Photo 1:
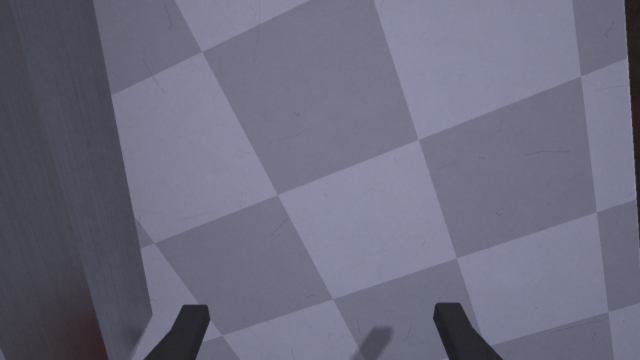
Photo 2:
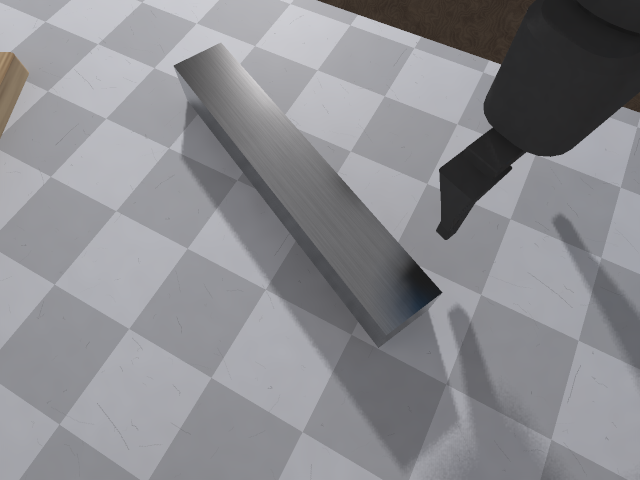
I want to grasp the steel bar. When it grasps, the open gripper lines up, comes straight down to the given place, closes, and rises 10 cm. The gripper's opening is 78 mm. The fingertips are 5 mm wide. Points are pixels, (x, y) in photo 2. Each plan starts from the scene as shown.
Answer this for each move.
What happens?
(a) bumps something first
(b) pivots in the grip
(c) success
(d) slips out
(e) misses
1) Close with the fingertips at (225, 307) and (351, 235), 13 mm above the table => a
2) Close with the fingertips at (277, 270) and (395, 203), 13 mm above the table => b
